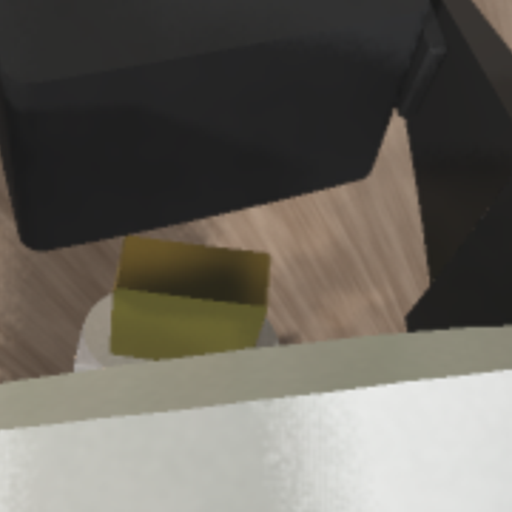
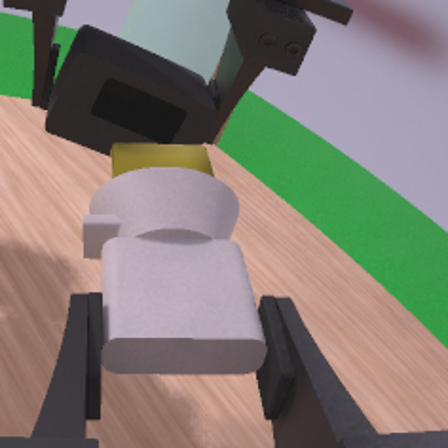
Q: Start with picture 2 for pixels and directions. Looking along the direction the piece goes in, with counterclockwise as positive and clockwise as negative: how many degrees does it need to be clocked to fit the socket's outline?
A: -24°
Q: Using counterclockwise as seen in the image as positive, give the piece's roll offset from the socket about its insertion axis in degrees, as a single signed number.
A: 24
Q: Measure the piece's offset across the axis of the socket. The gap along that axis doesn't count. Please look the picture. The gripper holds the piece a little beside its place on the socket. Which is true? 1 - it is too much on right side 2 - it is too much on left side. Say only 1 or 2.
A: 1
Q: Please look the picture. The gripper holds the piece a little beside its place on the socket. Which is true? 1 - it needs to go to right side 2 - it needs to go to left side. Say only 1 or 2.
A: 2
